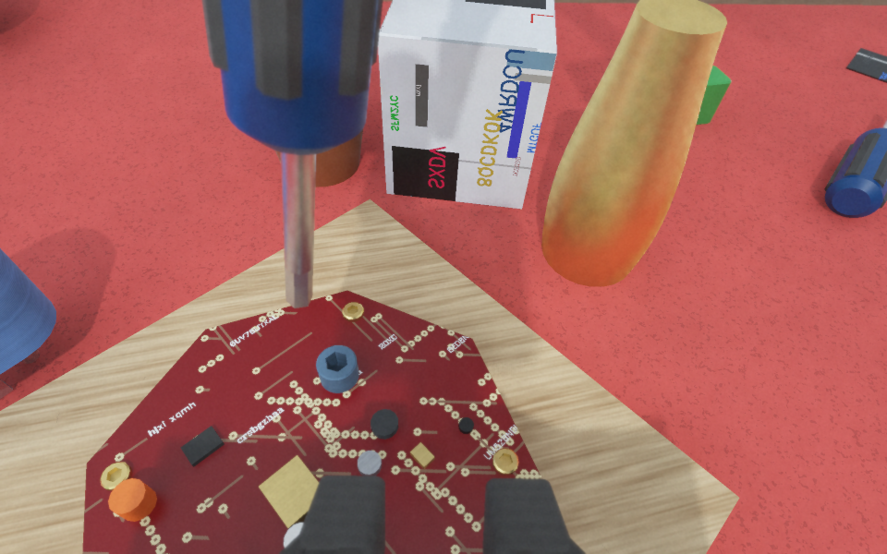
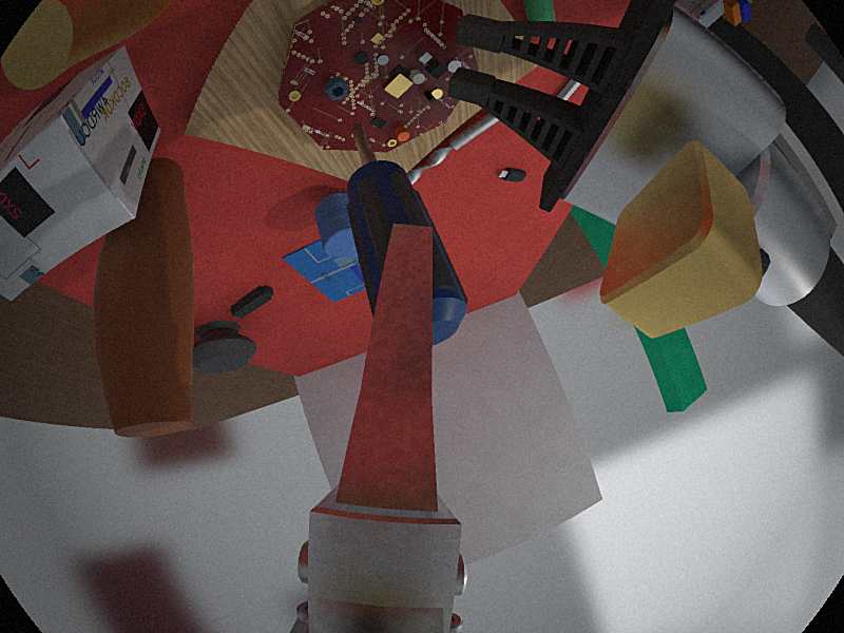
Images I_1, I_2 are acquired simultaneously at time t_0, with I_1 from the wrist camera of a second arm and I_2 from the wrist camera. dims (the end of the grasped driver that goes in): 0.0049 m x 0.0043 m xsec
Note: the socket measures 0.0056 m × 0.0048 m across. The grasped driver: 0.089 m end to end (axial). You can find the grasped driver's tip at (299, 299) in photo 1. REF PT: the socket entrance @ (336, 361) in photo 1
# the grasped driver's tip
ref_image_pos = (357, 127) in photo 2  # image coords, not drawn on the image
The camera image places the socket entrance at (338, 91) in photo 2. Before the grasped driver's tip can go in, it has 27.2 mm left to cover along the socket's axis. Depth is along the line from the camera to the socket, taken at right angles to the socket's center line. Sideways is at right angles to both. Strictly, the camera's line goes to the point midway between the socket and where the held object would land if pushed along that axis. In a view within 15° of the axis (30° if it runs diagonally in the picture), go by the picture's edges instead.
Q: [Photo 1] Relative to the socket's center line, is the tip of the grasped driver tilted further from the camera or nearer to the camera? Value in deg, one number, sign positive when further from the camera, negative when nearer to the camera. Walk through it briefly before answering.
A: If it were straight, the grasped driver would be seen about 38° from end-on
It's seen about 39° from end-on
Its rear end leans 39 - 38 = 1° further from the camera, so its tip points nearer to the camera
Answer: -1

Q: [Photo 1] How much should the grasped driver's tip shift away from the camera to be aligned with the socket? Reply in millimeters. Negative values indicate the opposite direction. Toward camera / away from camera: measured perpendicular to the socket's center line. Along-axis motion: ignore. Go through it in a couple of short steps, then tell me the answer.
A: Photo 1: tip at (299, 299), socket at (336, 361)
Photo 2: tip at (357, 127), socket at (338, 91)
Let g be the gap along the axis, d the offset away from photo 1's camera, and s the offset to the right in photo 1
s ≈ -4.0 mm
In photo 1 it looks 13.2 mm out along the axis: 0.51 g + 0.86 d + 0.03 s = 13.2
In photo 2 it looks 1.2 mm across the axis (right is positive): -0.98 d - 0.18 s = 1.2
Solving: g = 26.9 mm, d = -0.5 mm
Answer: 0.5

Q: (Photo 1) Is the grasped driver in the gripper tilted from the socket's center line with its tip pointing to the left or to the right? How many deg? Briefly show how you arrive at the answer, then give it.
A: Tip at (299, 299)
50 mm back along its center line: (297, 38)
If it were straight, that would be at (221, 42)
The difference has a component of 75.3 px to the right
At about 8.8 px/mm, that's 75.3 / 8.8 = 8.6 mm
Its rear end leans asin(8.6 / 50) = 10° that way, so its tip points to the left
Answer: 10° left

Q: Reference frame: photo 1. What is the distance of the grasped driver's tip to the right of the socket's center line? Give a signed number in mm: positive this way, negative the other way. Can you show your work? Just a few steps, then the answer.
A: Tip at (299, 299), socket at (336, 361)
Gap along the axis ≈ 27.2 mm
Pushed straight in, it lands at (320, 368)
Its miss has a component of 17.6 px to the left
Scale that way ≈ 4.42 px/mm
Offset = 17.6 / 4.42 = 4.0 mm
Answer: -4.0
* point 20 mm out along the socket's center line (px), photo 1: (324, 313)
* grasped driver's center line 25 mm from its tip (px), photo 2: (368, 159)
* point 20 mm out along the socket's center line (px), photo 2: (347, 113)
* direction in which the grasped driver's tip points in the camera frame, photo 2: [-0.29, -0.85, 0.44]
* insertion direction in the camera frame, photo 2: [-0.36, -0.89, 0.28]
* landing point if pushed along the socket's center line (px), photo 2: (343, 97)

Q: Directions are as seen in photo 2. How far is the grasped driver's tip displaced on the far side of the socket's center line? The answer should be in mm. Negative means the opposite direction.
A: 3.8

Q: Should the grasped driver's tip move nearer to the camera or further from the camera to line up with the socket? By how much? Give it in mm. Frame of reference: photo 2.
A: 3.8 mm nearer
